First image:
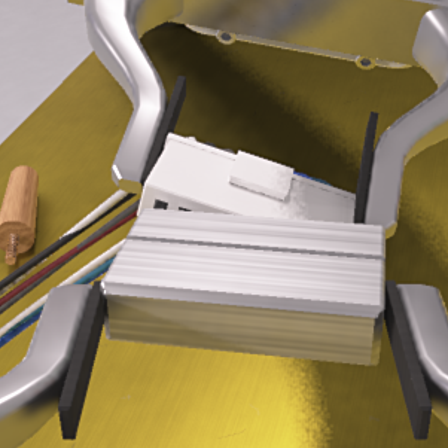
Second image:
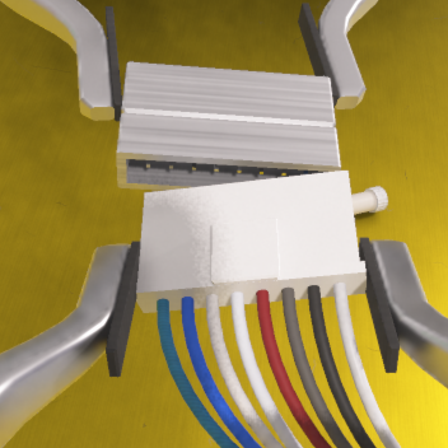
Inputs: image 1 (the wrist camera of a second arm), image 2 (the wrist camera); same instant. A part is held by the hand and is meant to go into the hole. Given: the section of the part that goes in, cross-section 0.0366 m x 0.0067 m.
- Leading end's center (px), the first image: (242, 233)
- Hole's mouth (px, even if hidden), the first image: (260, 244)
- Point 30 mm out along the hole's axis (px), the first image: (281, 168)
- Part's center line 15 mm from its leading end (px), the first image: (255, 194)
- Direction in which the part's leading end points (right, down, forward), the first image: [-0.15, 0.51, -0.85]
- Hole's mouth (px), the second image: (227, 177)
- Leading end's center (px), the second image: (247, 191)
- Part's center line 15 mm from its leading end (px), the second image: (248, 262)
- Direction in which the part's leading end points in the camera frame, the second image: [-0.01, -0.82, 0.57]
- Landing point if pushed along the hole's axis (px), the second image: (247, 178)
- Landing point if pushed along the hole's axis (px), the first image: (239, 242)
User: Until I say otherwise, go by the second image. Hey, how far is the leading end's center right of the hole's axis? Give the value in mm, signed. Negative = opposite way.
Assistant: 3.5
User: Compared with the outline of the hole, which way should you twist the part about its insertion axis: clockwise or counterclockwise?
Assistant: Twist it clockwise.
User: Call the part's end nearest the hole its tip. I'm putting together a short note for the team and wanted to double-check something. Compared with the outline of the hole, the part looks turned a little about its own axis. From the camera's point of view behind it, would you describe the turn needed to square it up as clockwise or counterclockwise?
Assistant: Clockwise
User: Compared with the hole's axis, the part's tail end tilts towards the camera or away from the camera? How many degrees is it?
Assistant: 0°
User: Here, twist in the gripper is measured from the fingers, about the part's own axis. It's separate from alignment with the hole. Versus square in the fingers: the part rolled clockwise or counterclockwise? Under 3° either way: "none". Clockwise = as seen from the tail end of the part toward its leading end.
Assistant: Counterclockwise
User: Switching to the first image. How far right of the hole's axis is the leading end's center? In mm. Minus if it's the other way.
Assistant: -3.4
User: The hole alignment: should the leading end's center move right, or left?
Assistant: Right
